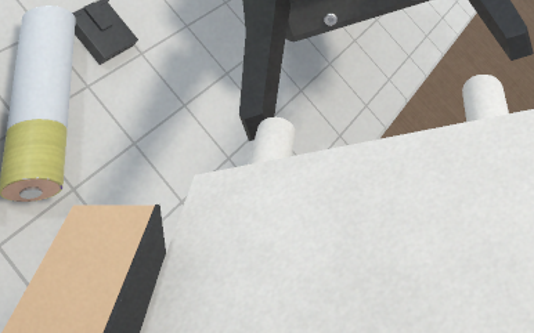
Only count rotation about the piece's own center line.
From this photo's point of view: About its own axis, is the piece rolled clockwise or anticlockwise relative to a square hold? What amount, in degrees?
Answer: 16° anticlockwise

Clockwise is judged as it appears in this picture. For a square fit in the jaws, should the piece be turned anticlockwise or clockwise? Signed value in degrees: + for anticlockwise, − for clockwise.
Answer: -16
